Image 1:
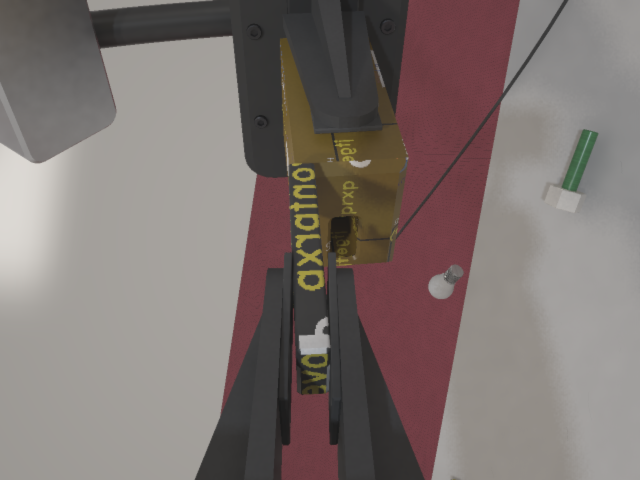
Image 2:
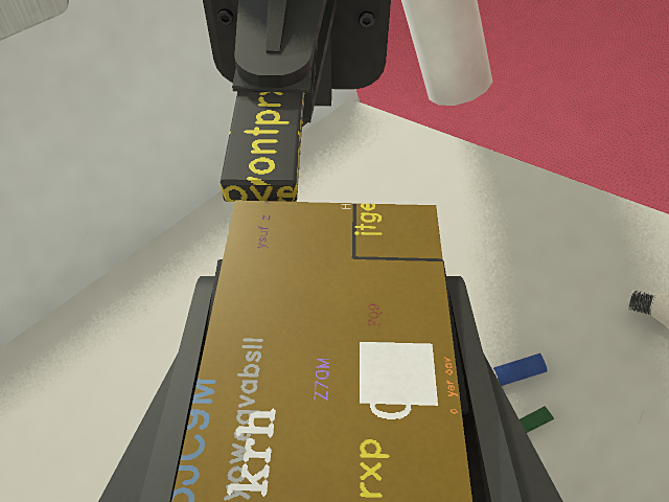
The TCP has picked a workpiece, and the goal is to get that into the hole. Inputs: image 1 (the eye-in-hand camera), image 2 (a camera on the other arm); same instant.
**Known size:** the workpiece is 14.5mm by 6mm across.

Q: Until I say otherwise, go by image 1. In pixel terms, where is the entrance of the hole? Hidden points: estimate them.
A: (344, 239)
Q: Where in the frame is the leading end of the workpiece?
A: (301, 186)
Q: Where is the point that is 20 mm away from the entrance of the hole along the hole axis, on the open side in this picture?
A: (355, 299)
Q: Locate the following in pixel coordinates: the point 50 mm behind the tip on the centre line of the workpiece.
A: (313, 370)
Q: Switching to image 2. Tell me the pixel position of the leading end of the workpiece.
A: (258, 193)
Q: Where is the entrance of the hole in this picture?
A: (364, 240)
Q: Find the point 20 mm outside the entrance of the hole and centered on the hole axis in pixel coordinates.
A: (363, 176)
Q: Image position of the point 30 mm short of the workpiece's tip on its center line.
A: (270, 100)
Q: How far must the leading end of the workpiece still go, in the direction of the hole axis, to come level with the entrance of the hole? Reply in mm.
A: 1 mm
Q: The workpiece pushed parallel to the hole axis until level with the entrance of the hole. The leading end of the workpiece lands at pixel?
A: (258, 197)
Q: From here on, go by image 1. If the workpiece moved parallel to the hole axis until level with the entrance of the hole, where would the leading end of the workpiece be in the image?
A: (301, 183)
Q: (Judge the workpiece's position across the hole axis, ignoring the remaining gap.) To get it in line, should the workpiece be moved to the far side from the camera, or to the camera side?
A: To the far side from the camera, 22 mm.
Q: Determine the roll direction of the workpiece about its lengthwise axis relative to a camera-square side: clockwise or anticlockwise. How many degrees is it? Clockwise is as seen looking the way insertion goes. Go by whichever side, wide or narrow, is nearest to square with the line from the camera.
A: Clockwise, 2 degrees
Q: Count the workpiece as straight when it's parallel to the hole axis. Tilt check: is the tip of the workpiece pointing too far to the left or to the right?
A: right
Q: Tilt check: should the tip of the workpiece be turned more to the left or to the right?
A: left
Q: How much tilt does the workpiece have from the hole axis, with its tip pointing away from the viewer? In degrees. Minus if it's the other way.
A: +2
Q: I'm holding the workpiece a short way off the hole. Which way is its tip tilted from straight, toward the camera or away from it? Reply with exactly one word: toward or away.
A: away
